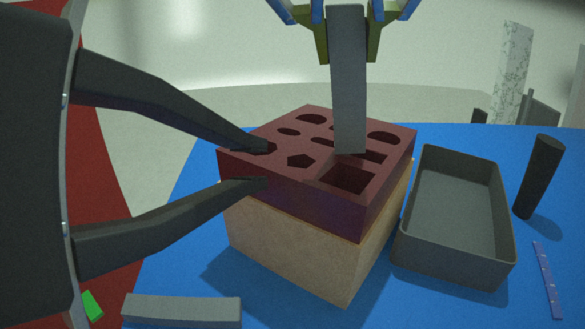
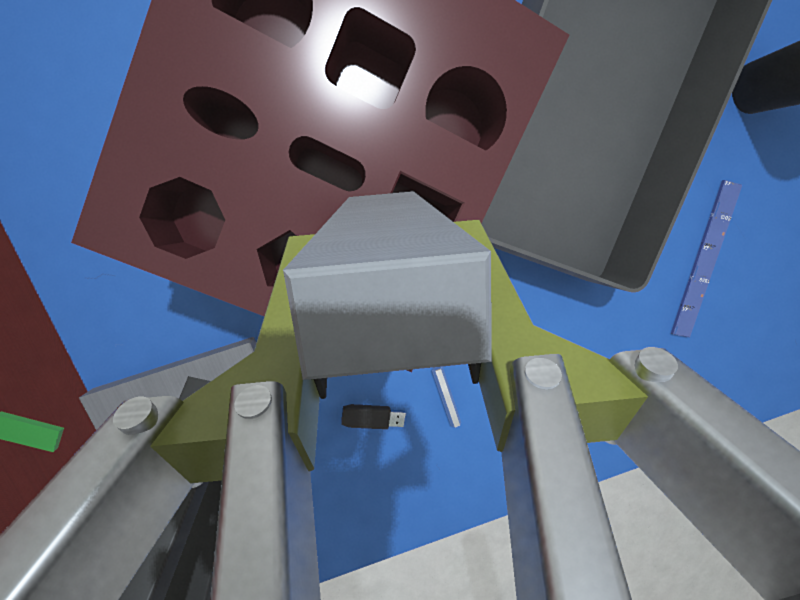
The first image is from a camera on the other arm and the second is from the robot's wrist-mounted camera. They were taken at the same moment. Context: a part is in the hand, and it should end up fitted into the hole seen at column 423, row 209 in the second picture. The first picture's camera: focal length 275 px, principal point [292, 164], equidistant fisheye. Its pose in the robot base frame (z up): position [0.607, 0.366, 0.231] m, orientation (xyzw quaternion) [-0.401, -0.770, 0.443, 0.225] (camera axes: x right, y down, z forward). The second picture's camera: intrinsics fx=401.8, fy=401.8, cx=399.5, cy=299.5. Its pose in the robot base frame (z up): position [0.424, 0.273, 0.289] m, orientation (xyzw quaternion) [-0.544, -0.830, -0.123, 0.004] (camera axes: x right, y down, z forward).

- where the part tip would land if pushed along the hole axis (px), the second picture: [382, 213]
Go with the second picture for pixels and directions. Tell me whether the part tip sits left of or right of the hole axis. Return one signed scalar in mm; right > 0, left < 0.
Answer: -17
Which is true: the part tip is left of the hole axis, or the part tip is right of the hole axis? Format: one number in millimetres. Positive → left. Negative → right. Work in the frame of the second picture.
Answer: 17
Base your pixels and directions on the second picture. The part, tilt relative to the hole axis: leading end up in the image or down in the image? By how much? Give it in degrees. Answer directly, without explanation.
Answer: up, 7 degrees
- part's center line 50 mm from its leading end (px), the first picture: [348, 93]
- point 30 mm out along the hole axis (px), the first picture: [373, 121]
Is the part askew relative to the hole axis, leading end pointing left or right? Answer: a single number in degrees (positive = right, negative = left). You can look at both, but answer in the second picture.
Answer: 5
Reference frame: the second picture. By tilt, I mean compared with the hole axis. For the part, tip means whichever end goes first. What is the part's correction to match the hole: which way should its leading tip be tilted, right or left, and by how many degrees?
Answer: Left, 5 degrees
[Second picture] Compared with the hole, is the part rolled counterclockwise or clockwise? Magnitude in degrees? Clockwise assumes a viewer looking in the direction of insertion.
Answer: counterclockwise, 30 degrees
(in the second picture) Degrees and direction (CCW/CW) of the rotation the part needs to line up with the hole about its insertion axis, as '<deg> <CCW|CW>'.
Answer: 30 CW
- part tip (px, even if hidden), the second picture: [383, 213]
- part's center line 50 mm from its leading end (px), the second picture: [385, 234]
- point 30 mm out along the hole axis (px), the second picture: [440, 208]
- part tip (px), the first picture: [349, 149]
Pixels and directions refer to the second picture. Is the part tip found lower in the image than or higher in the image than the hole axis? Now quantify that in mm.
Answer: lower, 2 mm
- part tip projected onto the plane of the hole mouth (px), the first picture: [349, 153]
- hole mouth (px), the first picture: [368, 154]
